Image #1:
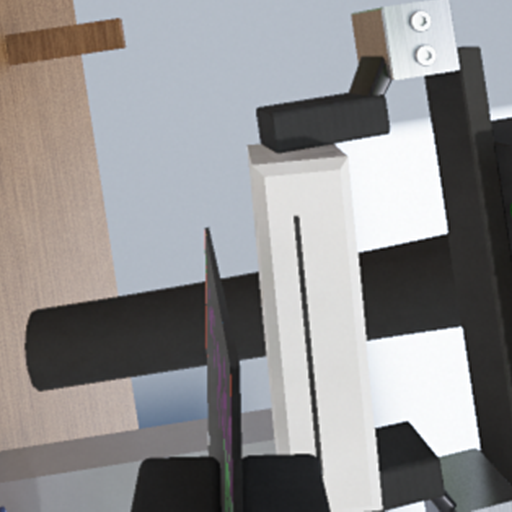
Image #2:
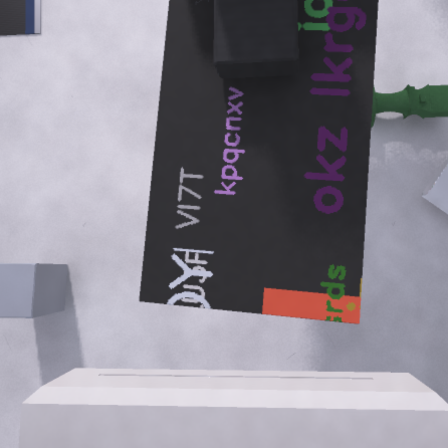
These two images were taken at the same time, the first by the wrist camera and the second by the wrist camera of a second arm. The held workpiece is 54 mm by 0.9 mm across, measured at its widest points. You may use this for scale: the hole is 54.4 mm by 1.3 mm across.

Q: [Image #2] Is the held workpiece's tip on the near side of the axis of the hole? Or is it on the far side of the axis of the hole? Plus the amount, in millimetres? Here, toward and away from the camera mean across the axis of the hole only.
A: 20.3 mm to the far side
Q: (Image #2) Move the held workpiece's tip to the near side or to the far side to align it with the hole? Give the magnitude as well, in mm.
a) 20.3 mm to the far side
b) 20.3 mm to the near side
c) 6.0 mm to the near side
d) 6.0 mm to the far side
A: b
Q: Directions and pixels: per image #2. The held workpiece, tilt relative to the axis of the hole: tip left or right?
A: Left
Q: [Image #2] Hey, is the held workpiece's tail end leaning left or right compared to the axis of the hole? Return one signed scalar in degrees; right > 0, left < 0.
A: +4
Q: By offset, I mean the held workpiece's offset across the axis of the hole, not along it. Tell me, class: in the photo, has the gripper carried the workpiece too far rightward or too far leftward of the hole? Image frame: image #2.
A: It has carried it too far rightward.
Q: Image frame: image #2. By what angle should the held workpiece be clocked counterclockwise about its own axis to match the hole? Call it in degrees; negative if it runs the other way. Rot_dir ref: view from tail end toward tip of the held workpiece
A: +4
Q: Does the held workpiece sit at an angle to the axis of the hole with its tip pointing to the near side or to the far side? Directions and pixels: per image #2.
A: Far side
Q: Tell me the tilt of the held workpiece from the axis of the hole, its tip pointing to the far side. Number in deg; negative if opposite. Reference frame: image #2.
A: +3
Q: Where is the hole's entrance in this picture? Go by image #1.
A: [308, 345]
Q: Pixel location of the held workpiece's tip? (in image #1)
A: [209, 368]
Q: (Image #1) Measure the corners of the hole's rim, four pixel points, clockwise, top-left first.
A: [293, 220], [299, 220], [323, 471], [317, 472]
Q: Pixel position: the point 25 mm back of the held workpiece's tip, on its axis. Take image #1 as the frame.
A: [214, 418]
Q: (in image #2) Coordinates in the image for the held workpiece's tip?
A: [246, 312]
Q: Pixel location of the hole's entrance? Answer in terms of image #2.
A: [234, 376]
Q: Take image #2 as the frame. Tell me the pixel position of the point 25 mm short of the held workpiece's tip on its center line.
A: [254, 210]
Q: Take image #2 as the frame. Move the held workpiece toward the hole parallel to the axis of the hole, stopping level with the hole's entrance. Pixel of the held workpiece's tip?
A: [245, 357]
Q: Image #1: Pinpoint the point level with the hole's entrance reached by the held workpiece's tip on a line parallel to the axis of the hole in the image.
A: [210, 347]
